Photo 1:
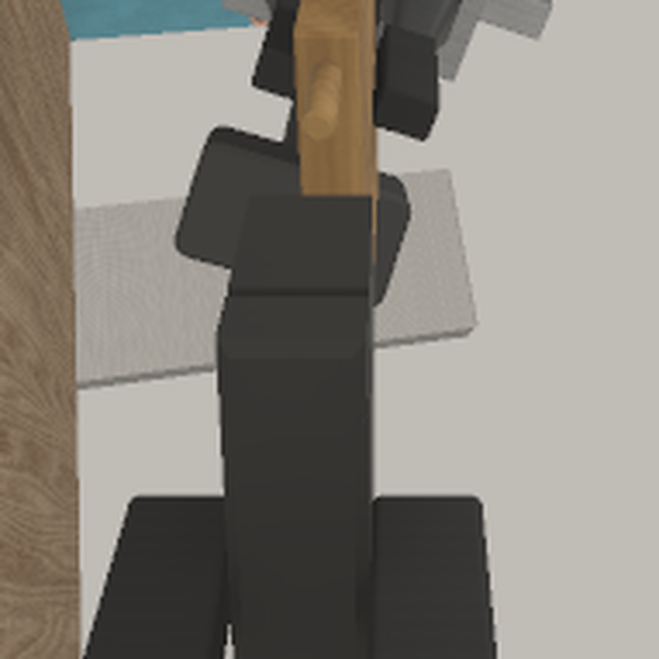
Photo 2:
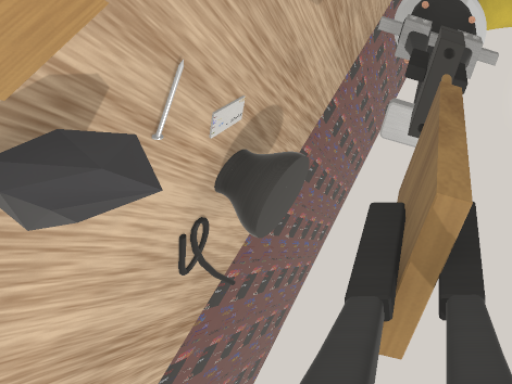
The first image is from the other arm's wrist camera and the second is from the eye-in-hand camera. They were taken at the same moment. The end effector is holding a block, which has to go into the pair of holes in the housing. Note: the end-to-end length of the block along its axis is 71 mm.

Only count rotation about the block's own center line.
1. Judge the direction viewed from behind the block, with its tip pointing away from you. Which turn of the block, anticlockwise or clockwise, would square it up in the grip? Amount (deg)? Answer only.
Anticlockwise, 20.3°

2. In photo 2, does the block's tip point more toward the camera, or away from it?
Away

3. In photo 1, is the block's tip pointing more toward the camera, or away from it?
Toward

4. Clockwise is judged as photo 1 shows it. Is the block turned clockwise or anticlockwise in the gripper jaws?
Anticlockwise

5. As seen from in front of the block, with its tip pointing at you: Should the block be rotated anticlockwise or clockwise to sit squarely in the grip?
Clockwise
